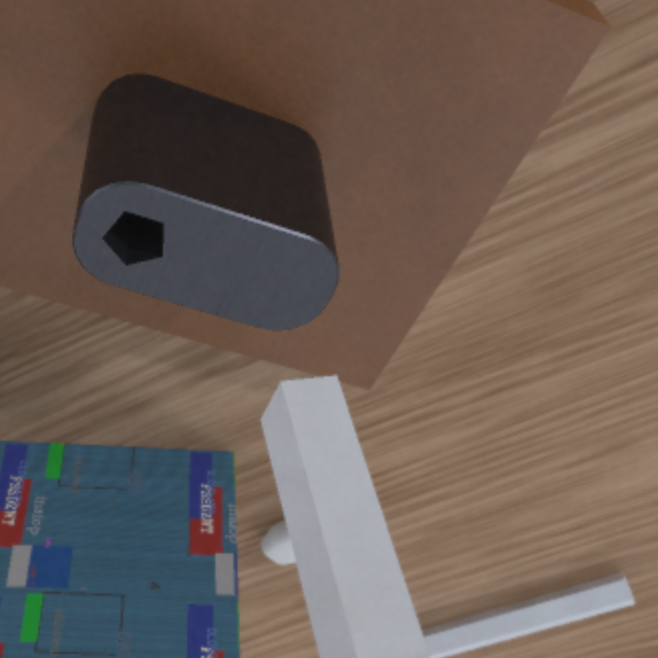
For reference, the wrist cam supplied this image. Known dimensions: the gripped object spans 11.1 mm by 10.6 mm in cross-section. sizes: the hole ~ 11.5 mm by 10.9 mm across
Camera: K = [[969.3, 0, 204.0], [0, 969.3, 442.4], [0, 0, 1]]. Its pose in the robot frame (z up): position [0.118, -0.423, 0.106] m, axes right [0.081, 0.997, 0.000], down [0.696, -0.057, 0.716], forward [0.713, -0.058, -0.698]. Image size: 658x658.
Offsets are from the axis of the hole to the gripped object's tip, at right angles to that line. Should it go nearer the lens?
No

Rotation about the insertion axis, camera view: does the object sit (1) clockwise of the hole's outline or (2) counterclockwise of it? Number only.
2

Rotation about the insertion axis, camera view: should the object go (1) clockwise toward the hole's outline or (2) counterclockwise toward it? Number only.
1

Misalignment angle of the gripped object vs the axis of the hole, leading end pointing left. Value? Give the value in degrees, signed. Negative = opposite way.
8

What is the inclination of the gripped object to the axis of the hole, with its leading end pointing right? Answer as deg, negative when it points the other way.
-8

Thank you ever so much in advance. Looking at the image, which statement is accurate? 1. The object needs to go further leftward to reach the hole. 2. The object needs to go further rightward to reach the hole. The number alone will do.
1

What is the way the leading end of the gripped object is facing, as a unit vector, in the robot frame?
[-0.08, -0.14, -0.99]

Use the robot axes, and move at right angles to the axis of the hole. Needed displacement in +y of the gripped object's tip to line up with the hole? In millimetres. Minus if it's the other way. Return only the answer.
-25.8

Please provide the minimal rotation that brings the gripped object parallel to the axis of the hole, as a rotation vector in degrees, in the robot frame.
[8, -5, 0]

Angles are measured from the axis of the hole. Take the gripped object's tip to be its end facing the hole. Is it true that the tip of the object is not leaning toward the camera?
No

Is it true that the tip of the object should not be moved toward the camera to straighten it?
Yes
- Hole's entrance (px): (135, 239)
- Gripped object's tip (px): (305, 405)
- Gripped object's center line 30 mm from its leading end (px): (367, 616)
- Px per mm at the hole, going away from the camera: 4.8
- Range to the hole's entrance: 17.6 cm
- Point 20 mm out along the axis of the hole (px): (129, 308)
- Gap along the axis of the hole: 59.2 mm
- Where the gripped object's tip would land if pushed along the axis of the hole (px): (279, 159)
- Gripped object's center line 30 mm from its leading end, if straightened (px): (326, 607)
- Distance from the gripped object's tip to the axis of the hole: 29.1 mm
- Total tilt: 9 degrees
